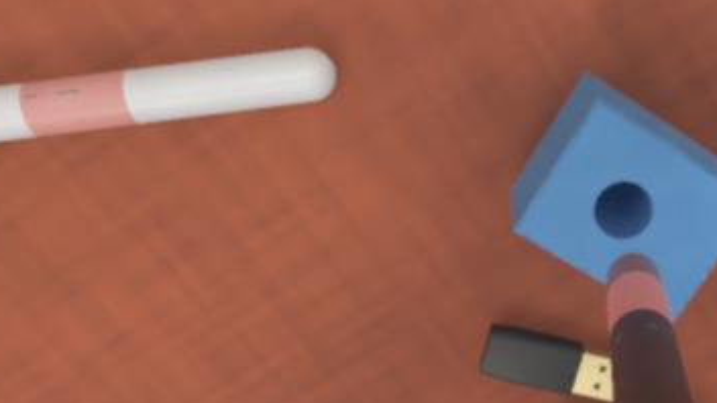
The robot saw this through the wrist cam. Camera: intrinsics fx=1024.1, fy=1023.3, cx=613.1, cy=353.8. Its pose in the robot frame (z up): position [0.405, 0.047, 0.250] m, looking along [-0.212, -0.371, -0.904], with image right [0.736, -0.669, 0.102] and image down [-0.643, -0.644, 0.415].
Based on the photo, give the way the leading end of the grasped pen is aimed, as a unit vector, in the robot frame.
[0.00, -0.12, -0.99]
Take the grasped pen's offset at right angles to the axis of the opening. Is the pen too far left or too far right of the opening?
left
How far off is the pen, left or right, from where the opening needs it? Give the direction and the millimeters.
3 mm left
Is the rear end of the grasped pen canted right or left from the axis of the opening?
Left
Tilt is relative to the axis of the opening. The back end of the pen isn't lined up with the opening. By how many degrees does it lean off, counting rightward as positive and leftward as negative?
-2.5°
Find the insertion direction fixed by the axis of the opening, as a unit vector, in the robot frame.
[0.00, 0.00, -1.00]
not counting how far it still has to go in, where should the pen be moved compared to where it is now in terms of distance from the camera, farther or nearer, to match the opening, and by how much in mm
nearer, 4 mm
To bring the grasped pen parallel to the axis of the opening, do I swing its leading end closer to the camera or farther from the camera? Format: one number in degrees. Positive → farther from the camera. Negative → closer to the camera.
-6.6
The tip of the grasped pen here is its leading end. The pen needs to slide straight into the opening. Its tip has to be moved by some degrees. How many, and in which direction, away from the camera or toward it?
6.6 degrees, toward the camera.
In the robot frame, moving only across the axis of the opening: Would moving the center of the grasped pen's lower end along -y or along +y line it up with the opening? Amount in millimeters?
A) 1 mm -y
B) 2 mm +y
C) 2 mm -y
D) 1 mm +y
B
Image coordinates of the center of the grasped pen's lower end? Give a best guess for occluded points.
(633,278)
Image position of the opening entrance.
(623,210)
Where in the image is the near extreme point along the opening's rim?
(613,183)
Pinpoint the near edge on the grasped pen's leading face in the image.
(625,257)
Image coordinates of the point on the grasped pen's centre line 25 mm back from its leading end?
(638,316)
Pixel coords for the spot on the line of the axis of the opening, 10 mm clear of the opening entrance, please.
(628,224)
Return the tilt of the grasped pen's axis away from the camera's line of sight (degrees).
15.2
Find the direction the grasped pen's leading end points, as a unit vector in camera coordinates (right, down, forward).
[-0.02, -0.33, 0.94]
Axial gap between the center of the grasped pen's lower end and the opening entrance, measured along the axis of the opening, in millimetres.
30 mm
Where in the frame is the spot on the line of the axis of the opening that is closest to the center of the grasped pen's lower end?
(640,255)
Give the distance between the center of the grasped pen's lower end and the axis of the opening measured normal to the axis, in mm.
5
